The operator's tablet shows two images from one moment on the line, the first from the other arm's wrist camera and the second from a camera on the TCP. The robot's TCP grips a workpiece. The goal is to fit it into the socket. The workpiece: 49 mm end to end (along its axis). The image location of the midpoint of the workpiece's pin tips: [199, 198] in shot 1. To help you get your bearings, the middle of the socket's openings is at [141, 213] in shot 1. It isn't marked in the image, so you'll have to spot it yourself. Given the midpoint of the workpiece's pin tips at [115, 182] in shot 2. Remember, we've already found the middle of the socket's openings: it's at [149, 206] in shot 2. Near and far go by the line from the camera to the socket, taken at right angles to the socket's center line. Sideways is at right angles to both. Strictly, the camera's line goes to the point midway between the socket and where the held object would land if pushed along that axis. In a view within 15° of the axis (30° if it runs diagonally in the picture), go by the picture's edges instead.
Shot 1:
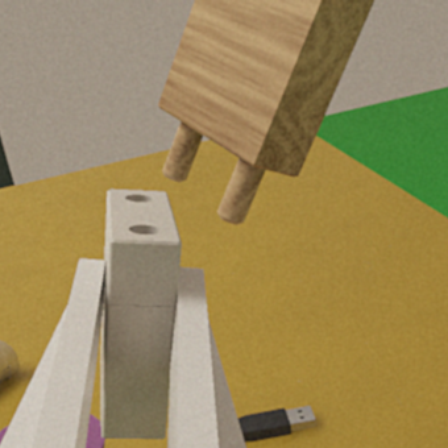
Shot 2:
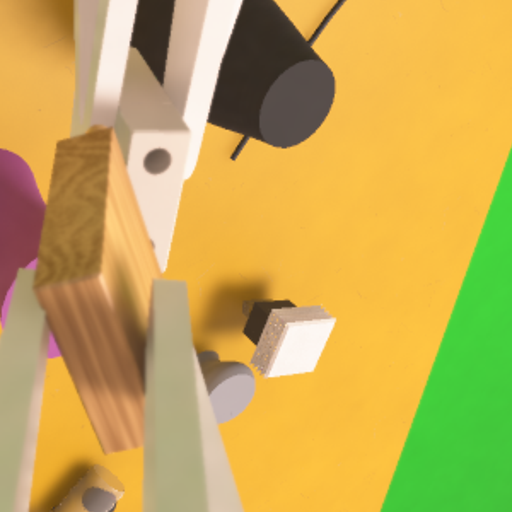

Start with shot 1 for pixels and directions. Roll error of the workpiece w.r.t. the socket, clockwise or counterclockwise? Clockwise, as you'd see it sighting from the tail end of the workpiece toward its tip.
counterclockwise
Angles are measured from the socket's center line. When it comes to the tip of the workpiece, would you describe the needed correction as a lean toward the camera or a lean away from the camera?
Away
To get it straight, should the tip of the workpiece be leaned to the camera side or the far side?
Lean it 2.7° to the far side.
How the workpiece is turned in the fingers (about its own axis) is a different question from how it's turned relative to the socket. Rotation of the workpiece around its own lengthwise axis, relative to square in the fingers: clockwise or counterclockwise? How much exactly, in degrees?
counterclockwise, 21.2°
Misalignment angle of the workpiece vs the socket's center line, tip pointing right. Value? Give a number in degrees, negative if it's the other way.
-16.1
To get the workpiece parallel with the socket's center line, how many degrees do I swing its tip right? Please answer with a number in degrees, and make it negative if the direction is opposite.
+16.1
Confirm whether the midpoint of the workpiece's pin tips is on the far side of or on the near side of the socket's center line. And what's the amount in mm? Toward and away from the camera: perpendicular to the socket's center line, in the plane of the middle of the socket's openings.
near side, 6.6 mm
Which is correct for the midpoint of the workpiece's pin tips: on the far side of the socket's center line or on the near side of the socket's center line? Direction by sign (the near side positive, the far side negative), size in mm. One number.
+6.6
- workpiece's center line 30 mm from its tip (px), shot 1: [275, 6]
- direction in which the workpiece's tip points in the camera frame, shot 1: [-0.34, 0.87, 0.36]
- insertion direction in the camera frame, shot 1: [-0.07, 0.91, 0.42]
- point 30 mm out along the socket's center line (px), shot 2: [203, 307]
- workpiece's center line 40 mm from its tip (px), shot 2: [105, 329]
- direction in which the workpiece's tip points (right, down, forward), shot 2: [0.02, -0.62, 0.78]
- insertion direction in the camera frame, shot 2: [-0.26, -0.62, 0.74]
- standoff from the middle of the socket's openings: 5.1 mm
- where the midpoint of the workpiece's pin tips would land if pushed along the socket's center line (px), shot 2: [107, 167]
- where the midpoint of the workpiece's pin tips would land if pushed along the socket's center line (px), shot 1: [197, 229]
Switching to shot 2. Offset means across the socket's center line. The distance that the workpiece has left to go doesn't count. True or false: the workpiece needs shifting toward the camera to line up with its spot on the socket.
False
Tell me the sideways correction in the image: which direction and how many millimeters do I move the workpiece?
Right, 3.2 mm
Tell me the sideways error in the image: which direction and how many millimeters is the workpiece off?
Left, 3.2 mm
